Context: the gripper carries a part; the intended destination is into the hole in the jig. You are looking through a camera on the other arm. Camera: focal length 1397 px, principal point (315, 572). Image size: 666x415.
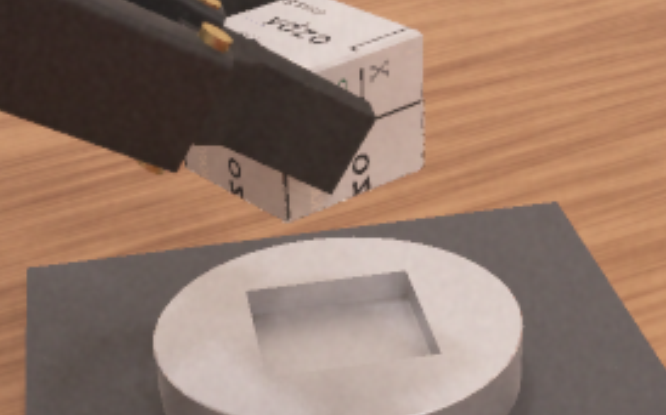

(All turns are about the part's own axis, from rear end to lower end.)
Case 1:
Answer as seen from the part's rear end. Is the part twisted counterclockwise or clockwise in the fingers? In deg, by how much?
29.4° counterclockwise
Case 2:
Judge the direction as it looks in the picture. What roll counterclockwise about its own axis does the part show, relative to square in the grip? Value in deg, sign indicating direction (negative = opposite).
29.4
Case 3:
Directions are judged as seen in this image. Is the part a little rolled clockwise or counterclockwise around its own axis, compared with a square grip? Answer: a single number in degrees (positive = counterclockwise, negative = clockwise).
29.4
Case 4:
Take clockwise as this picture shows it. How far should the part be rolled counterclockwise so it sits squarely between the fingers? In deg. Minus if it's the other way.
-29.4
